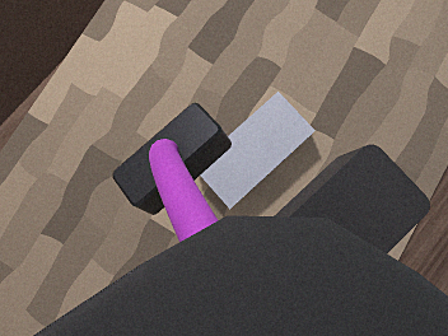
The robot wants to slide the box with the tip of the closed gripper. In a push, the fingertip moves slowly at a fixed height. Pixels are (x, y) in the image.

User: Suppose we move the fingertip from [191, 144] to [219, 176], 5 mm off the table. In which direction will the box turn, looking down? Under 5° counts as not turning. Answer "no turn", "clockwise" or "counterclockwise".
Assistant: counterclockwise
